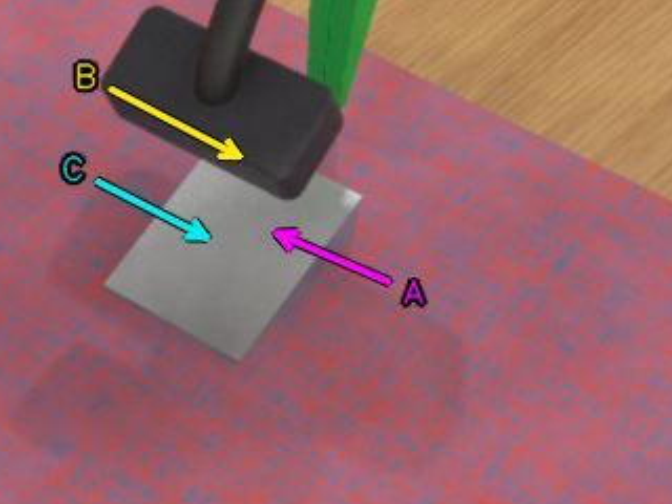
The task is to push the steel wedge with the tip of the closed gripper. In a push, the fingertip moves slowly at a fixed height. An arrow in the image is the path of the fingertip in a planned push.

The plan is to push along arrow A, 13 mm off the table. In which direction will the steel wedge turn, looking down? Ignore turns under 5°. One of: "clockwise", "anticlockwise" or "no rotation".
no rotation
